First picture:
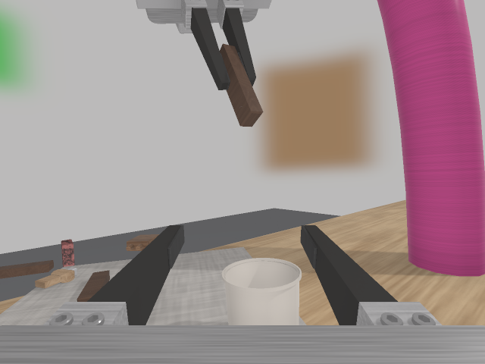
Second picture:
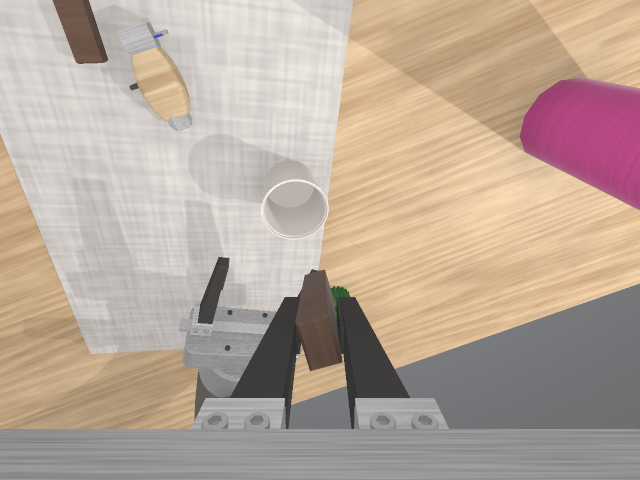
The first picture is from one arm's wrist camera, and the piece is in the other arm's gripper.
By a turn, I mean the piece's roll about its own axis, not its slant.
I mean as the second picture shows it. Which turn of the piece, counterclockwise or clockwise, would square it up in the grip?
clockwise
